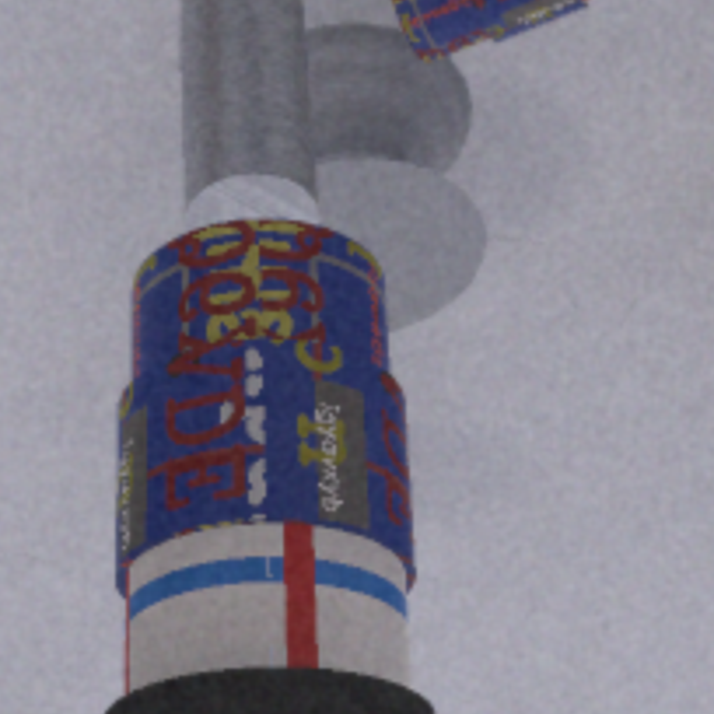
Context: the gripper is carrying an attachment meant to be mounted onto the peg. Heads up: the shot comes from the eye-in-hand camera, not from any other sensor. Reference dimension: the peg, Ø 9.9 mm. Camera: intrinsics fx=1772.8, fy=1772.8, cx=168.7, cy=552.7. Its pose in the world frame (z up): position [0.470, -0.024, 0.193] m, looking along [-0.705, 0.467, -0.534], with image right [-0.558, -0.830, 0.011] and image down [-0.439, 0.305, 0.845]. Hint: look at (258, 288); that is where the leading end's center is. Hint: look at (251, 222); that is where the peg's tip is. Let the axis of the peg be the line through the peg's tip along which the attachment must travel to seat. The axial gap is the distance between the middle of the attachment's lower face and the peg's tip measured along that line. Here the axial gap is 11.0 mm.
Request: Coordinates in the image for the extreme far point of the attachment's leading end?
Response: (261, 352)
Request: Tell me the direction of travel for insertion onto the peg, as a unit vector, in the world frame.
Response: [0.00, 0.00, -1.00]
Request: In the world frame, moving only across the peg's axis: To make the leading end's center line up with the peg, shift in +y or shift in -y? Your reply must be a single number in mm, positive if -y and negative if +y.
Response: -3
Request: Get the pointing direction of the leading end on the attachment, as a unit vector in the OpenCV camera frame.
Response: [0.00, -0.91, 0.40]
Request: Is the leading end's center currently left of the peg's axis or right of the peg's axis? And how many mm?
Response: 0 mm
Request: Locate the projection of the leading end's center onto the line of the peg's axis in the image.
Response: (257, 339)
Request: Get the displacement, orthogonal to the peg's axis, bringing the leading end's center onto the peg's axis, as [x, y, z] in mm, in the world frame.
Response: [-4.6, 2.9, 0.0]
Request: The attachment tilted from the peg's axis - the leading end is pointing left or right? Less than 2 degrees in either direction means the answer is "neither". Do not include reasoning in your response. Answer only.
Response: neither
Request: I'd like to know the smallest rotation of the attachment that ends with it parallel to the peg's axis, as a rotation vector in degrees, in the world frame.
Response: [5, 7, 0]
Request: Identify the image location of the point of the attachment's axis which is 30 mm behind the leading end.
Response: (268, 711)
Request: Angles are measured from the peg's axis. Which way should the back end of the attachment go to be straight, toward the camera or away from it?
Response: Toward the camera, by 8°.
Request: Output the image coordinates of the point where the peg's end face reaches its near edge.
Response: (249, 174)
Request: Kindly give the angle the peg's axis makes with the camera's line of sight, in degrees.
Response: 47 degrees
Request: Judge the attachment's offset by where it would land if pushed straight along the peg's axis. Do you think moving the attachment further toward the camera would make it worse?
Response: Yes
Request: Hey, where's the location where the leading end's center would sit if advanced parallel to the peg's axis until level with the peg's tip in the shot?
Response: (252, 169)
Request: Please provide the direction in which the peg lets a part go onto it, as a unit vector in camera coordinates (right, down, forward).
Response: [-0.01, -0.85, 0.53]
